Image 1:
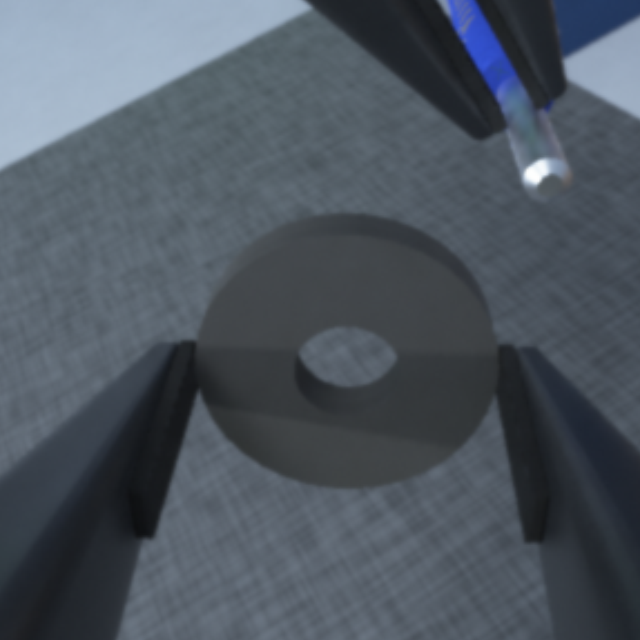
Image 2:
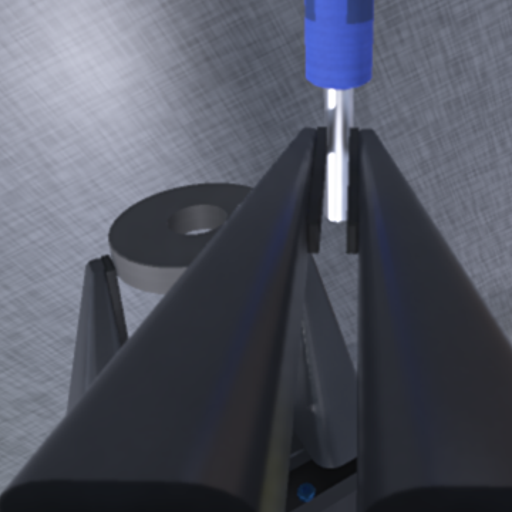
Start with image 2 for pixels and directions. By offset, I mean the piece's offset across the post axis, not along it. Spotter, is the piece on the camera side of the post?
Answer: No

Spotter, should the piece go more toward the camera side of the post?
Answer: Yes

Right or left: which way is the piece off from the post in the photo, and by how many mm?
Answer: Left, 32.0 mm

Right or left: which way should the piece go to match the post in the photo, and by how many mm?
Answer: Right, 32.0 mm

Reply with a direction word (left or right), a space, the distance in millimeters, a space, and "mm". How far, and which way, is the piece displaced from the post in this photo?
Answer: left 32.0 mm

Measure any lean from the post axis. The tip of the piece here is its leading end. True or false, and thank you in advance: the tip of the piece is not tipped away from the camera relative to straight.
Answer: False

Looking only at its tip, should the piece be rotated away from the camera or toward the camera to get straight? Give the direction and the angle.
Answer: Toward the camera, 4°
